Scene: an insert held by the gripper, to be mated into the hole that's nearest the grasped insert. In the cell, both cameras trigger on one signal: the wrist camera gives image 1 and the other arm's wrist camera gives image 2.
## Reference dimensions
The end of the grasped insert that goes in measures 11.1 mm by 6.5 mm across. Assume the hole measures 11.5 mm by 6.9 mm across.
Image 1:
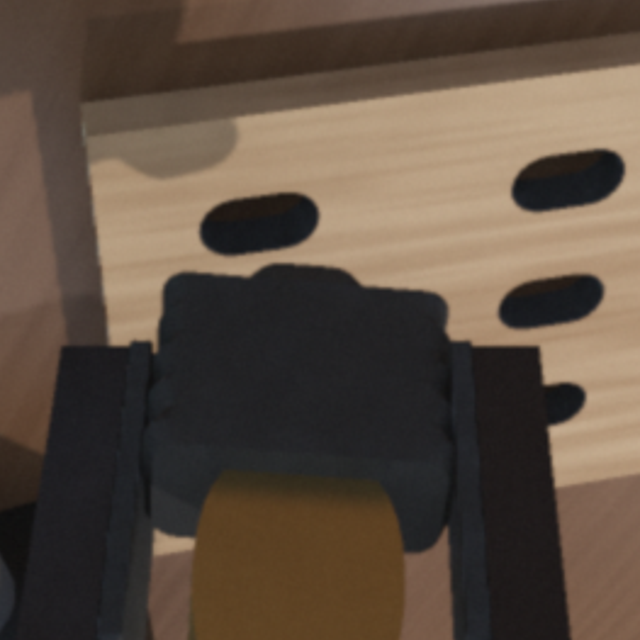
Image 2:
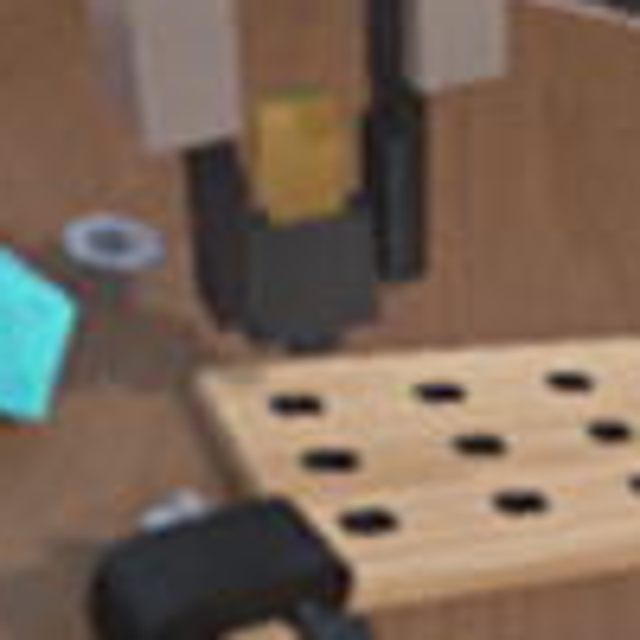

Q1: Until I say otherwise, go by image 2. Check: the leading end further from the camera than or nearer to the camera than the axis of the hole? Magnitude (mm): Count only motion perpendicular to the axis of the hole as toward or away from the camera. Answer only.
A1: 2 mm further

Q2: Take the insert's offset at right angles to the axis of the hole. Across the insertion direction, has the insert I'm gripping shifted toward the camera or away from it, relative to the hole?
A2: It has shifted away from the camera.

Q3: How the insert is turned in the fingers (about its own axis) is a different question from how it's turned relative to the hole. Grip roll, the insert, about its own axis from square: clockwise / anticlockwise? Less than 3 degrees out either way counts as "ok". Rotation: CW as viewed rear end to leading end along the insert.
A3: Clockwise

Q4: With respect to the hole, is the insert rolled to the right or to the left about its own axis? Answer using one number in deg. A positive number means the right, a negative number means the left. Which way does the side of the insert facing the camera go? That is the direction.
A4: -6

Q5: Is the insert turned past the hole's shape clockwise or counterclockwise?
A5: clockwise

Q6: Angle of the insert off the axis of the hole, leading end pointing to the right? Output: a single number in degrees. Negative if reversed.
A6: 15

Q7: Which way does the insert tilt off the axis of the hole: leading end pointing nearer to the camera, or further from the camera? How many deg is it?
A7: 1 degree nearer
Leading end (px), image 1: x=304, y=292
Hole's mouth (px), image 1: x=259, y=224
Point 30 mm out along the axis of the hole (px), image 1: x=327, y=455
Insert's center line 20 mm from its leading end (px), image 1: x=300, y=434
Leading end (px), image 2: x=315, y=350
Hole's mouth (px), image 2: x=296, y=405
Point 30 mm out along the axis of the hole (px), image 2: x=327, y=267
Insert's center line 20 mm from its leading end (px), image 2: x=306, y=252
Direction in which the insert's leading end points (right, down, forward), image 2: [0.17, 0.83, 0.54]
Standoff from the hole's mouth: 11 mm
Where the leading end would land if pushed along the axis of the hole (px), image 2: x=303, y=400
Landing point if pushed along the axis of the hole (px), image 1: x=279, y=211
